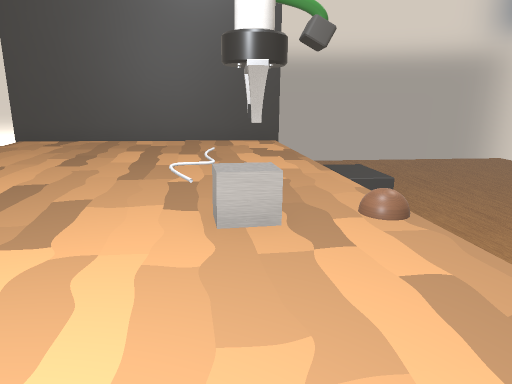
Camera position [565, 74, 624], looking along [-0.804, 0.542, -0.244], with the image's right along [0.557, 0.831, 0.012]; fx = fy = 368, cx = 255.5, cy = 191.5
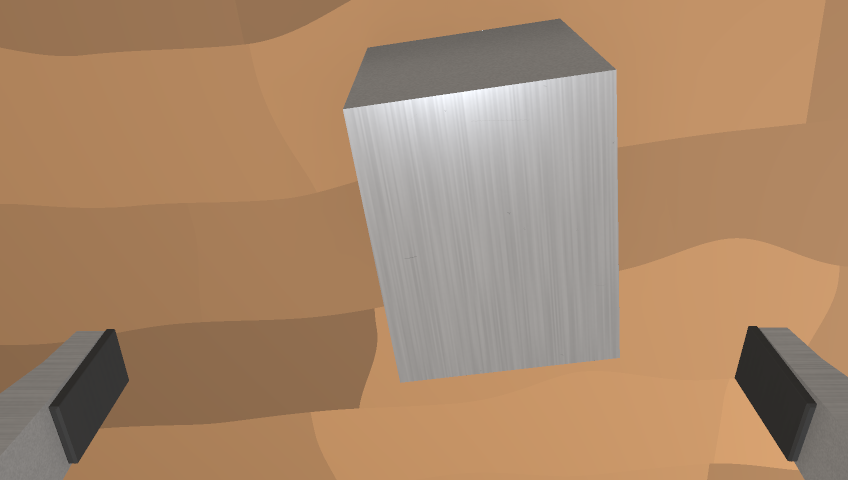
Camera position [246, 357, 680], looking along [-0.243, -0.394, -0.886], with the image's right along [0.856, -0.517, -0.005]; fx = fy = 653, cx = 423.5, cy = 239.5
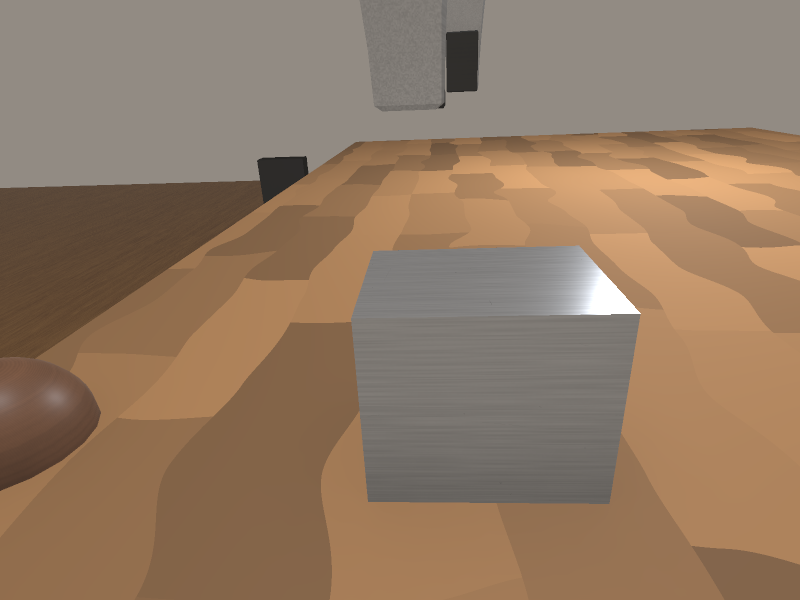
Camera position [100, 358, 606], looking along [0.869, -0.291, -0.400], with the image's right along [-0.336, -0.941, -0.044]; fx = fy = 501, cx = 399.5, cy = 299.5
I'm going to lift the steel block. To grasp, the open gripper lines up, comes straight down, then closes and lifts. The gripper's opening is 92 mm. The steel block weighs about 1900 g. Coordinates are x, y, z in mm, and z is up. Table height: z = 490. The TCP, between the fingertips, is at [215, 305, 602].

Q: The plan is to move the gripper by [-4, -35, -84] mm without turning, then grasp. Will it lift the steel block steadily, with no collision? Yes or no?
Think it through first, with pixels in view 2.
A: Open fingertips: [319, 263] and [641, 261]
Their height above the table: 28 mm
Way in: clear.
The fingers overlap it by 34 mm from their tips.
Width at the pads: 55 mm
Once gripped, the pads press on it about 5° from head-on.
Weight: about 1900 g
Center of mass: [484, 191], 24 mm horizontally from the middle of where it's gripped
That's more twist than the pads can resist.
Answer: No

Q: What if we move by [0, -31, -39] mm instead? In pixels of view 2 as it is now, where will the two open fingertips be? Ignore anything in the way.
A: [293, 340] and [710, 338]

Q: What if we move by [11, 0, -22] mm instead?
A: [218, 253] and [746, 250]

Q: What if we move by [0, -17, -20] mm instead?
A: [230, 348] and [723, 346]

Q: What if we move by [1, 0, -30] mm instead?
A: [190, 253] and [676, 250]

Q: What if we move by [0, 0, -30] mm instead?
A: [188, 256] and [672, 253]

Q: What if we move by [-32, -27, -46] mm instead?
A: [182, 367] and [566, 365]

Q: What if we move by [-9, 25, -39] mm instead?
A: [81, 158] and [563, 155]
